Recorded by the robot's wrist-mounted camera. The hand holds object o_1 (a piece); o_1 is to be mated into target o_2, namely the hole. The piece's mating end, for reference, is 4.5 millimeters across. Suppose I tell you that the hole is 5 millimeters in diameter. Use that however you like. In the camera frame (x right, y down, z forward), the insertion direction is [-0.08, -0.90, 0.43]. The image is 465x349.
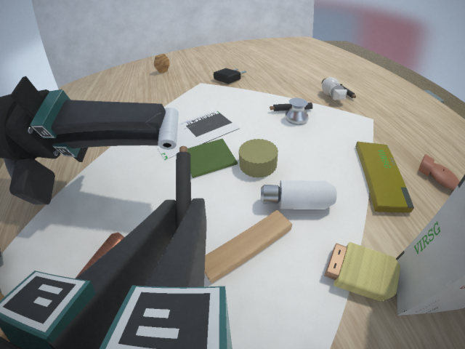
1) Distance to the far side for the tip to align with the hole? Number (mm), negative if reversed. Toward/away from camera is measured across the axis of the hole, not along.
0

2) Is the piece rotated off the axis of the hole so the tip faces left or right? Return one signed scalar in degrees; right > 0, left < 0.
-1

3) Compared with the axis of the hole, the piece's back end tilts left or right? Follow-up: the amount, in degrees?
right, 1°

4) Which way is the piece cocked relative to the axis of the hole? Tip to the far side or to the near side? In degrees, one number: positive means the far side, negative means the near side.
-2

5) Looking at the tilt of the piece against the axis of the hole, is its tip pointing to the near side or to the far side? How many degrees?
near side, 2°

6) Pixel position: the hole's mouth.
(167, 145)

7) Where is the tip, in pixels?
(183, 147)

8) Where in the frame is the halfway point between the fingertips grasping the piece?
(185, 212)

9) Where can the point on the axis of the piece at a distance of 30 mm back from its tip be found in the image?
(183, 198)

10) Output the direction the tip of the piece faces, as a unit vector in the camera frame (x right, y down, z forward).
[-0.09, -0.92, 0.39]

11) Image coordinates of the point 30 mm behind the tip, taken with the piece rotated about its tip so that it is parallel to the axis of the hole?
(182, 197)

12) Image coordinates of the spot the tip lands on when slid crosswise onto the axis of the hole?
(167, 146)

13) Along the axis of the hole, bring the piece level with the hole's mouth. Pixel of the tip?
(183, 146)

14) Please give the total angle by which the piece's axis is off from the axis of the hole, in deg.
2°
